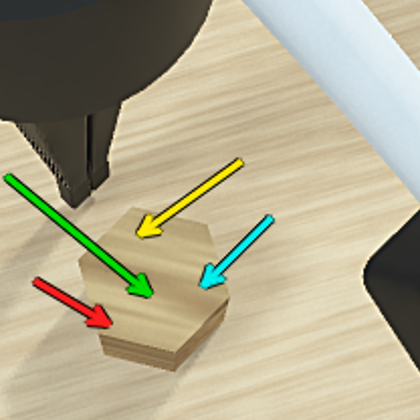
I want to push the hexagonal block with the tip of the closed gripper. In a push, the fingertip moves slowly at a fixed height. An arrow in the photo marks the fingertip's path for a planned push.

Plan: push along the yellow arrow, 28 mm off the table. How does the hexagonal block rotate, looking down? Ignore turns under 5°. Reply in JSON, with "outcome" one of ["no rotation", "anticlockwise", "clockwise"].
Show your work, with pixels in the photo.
The push goes from (239, 162) to (140, 233).
In the photo, it goes mostly left.
The center of mass is at (153, 292). Projected to the push's height, it's at (153, 282).
The push's line passes above the center of mass.
Pushing left, above the center of mass, turns it counterclockwise.
Answer: {"outcome": "anticlockwise"}
